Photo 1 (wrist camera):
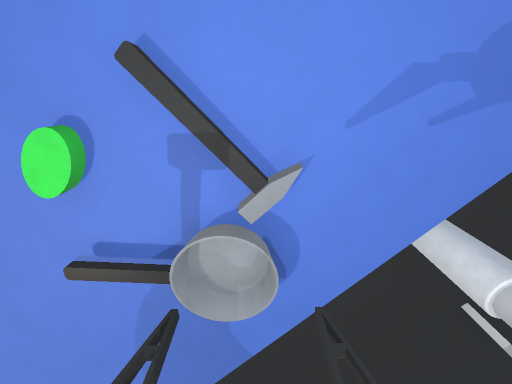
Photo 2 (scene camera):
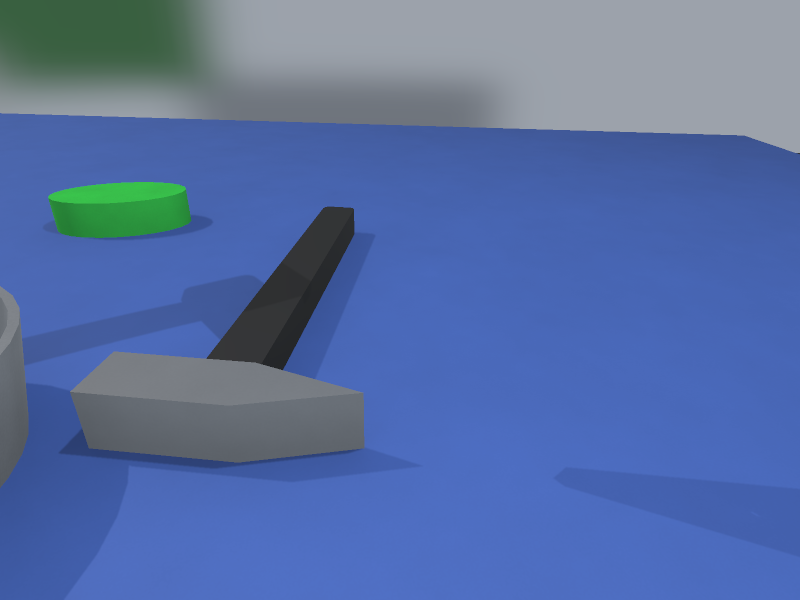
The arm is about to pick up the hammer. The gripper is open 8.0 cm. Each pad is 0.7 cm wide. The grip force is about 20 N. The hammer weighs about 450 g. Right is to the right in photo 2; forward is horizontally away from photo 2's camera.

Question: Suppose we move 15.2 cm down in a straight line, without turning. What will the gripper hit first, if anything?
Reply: Nothing
